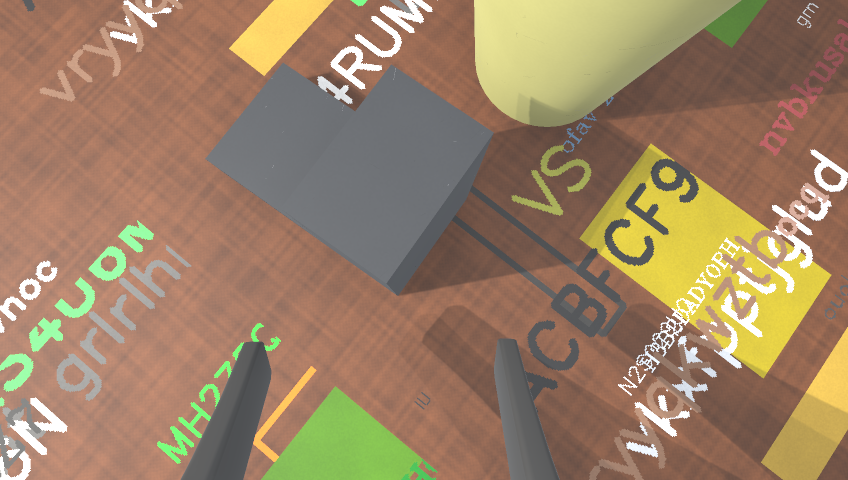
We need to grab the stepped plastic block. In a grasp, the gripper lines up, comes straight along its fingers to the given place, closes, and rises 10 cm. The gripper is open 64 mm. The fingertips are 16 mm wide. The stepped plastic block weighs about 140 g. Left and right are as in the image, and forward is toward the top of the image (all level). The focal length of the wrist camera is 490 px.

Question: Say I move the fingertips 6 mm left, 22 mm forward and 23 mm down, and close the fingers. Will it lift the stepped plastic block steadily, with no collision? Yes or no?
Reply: No

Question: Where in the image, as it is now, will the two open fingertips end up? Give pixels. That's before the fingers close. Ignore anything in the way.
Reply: (275, 285) and (466, 283)

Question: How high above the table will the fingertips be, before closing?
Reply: 28 mm
